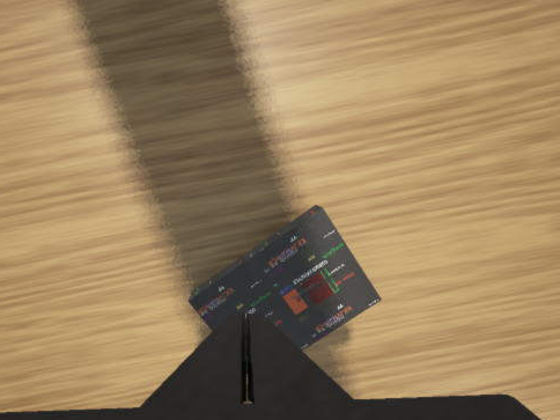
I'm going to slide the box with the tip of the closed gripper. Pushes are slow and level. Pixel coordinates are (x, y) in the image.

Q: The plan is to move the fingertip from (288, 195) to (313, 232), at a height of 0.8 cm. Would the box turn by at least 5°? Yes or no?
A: Yes
